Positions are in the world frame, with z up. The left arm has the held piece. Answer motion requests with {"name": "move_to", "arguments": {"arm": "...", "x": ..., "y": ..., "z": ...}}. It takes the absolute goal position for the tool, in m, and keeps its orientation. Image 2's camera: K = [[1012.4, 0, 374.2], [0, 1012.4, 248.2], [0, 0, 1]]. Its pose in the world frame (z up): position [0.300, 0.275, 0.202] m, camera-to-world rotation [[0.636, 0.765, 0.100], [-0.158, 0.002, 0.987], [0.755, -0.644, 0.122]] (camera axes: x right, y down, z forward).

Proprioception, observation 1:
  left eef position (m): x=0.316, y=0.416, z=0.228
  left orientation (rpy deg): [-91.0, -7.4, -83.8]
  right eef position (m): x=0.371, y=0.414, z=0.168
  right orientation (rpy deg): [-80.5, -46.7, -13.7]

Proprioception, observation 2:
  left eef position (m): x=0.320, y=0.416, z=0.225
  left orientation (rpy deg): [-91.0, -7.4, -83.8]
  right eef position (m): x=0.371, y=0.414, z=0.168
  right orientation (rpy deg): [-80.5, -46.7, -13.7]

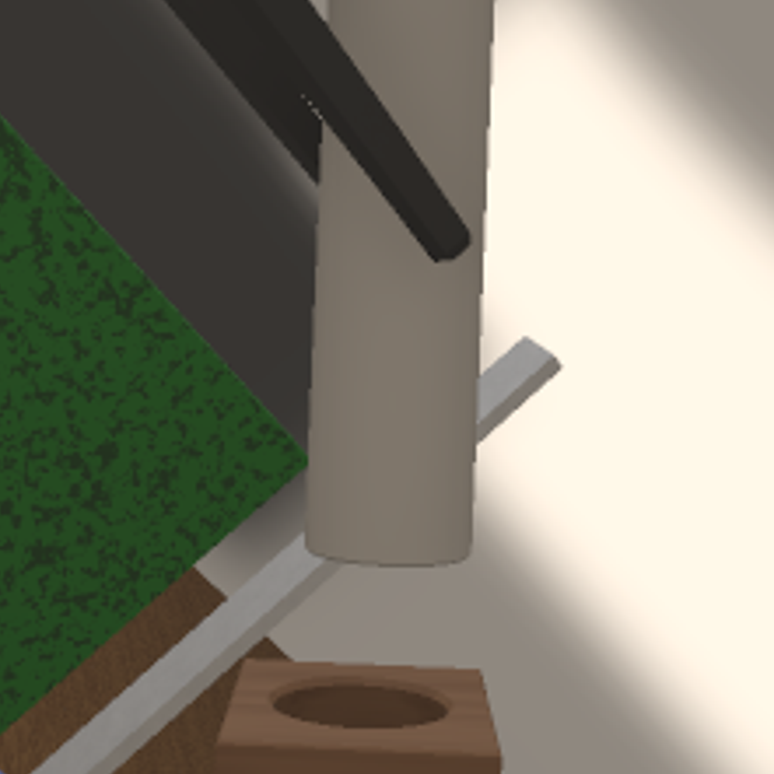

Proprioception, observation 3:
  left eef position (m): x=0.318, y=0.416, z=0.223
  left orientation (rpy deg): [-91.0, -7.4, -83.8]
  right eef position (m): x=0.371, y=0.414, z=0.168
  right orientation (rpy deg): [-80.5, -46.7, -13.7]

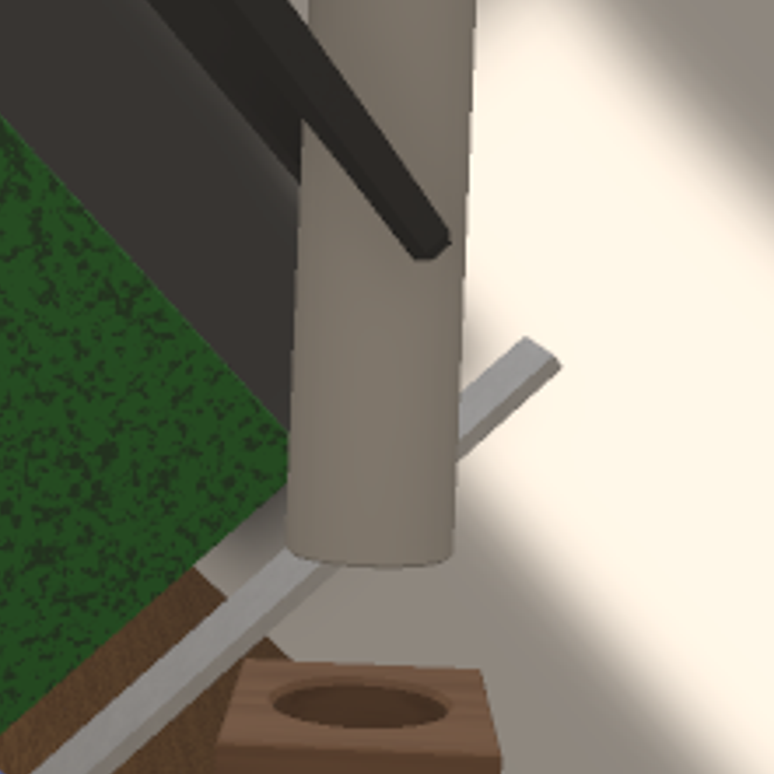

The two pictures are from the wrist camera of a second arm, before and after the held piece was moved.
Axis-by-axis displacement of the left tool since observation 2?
x=-0.002, y=0.000, z=-0.002
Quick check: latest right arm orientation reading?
[-80.5, -46.7, -13.7]
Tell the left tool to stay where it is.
{"name": "move_to", "arguments": {"arm": "left", "x": 0.318, "y": 0.416, "z": 0.223}}
